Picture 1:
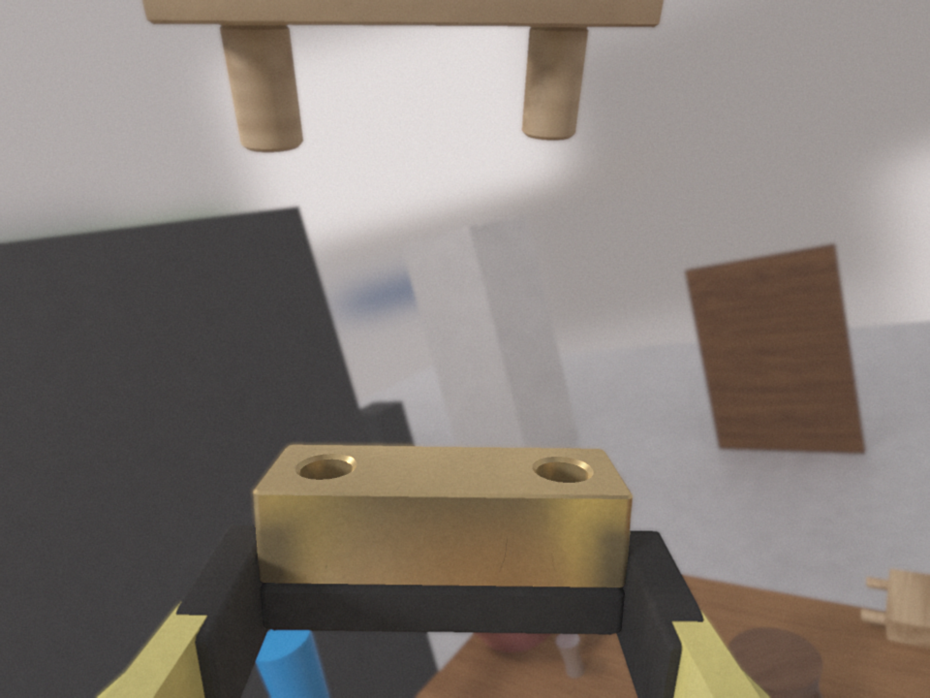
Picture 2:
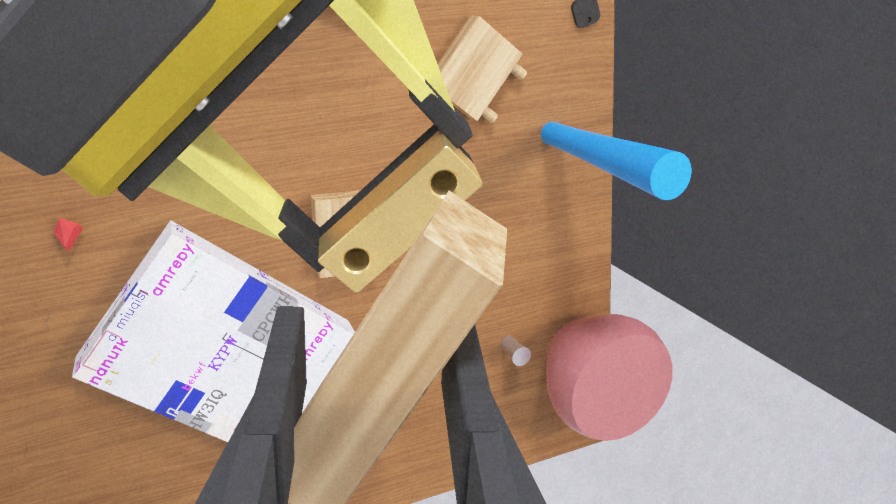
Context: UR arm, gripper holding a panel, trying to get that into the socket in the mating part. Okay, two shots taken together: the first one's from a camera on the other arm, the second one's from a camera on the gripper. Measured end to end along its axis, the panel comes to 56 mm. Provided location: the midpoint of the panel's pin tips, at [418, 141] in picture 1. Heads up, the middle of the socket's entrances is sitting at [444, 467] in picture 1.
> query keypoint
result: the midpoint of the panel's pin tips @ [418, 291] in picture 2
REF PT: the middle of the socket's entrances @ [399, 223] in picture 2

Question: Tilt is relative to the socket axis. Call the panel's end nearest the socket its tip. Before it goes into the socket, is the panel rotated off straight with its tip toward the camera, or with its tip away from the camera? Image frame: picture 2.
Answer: It's rotated with its tip away from the camera.
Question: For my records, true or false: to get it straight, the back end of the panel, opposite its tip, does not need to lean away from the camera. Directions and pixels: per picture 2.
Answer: False
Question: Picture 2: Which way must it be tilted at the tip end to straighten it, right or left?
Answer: left
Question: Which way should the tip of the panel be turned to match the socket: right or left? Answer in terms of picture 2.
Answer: Left
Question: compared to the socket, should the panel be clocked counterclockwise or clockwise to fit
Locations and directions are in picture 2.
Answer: clockwise
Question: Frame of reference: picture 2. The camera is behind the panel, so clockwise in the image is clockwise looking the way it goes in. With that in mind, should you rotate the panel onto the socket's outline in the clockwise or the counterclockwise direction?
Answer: Rotate it in the clockwise direction.
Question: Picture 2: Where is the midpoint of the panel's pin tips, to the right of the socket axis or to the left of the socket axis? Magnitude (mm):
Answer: right, 1 mm
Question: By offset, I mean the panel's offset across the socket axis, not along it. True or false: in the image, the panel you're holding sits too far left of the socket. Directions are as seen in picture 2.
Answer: False
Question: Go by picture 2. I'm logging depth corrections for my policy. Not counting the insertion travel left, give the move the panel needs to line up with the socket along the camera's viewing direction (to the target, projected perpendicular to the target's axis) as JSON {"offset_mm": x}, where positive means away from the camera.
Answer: {"offset_mm": 4}
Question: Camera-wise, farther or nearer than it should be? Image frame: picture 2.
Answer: Nearer
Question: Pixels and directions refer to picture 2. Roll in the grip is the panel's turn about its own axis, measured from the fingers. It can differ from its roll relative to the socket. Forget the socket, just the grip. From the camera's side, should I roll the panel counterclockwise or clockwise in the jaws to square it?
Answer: counterclockwise
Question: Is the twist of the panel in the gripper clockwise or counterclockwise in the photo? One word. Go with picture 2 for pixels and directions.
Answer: clockwise
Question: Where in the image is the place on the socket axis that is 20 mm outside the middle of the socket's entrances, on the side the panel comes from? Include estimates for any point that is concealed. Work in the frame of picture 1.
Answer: [445, 342]
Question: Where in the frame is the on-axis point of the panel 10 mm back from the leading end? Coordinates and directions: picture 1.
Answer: [416, 56]
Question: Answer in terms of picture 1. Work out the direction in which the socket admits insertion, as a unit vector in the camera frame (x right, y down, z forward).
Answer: [-0.01, 0.98, 0.22]
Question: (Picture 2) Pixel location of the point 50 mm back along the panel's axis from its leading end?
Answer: [379, 375]
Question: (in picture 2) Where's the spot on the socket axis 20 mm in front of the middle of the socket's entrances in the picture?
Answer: [405, 254]
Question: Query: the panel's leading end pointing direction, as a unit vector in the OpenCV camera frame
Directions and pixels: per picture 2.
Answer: [0.10, -0.24, 0.97]
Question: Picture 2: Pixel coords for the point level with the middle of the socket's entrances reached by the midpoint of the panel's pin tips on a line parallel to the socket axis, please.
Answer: [401, 209]
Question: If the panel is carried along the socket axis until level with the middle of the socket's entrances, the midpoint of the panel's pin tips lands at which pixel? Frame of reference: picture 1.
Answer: [419, 475]
